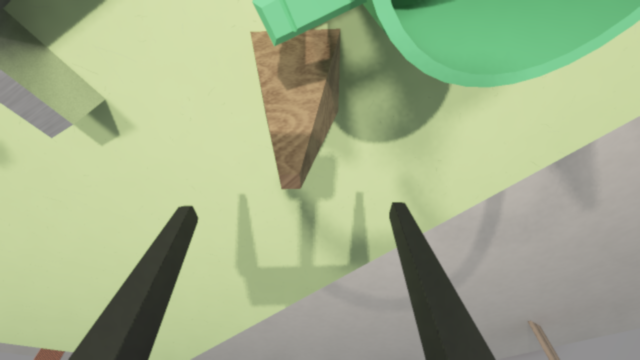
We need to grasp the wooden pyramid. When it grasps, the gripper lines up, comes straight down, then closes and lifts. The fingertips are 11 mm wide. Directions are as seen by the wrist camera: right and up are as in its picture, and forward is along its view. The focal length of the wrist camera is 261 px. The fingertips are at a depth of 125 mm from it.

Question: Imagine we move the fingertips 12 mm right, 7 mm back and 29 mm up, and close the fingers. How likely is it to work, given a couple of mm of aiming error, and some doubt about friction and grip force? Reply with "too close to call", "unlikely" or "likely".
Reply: likely

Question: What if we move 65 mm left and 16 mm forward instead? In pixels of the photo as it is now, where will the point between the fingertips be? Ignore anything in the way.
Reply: (175, 206)

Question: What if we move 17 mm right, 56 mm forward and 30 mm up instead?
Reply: (326, 157)

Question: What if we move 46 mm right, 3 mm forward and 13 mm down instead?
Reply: (388, 236)

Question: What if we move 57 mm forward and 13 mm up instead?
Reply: (302, 182)

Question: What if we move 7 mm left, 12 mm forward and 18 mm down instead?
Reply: (282, 241)
